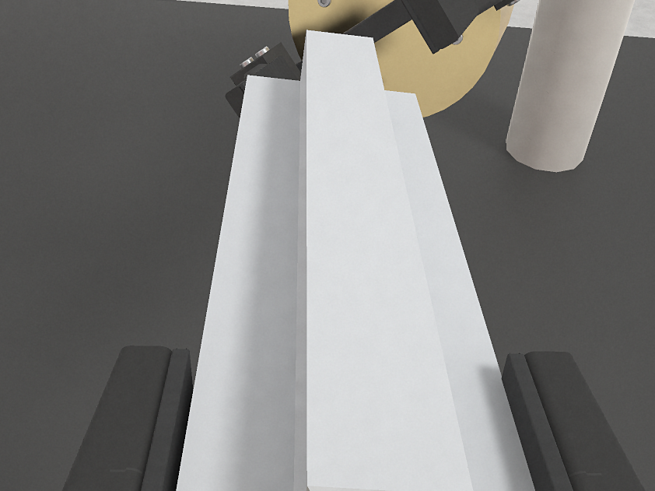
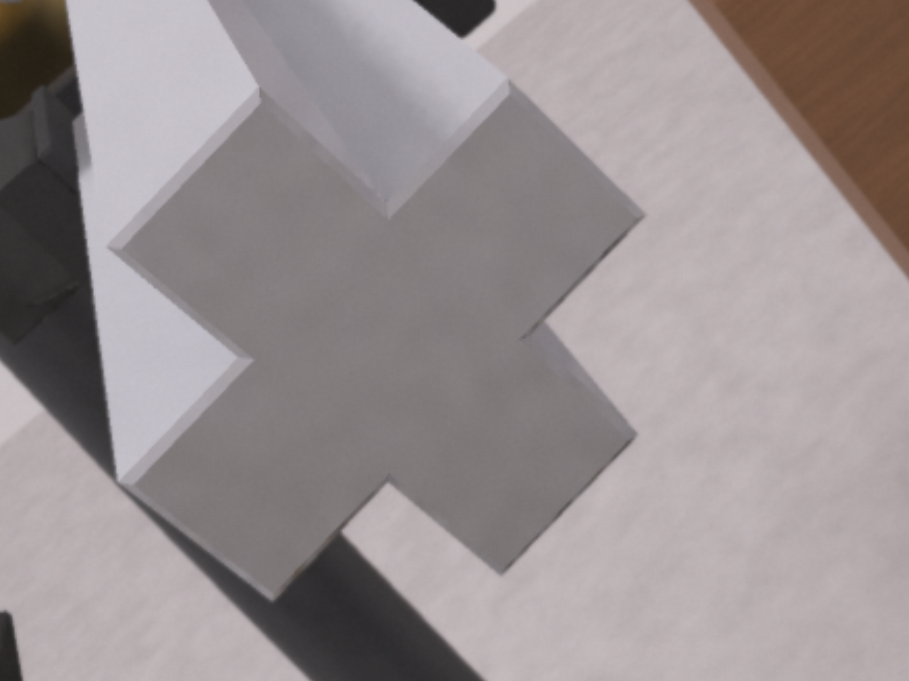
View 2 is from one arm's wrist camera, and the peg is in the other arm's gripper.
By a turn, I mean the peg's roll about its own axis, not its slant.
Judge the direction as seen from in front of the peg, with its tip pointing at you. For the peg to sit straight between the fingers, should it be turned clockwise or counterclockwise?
clockwise
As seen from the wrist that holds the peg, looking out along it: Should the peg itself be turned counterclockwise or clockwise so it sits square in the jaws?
counterclockwise
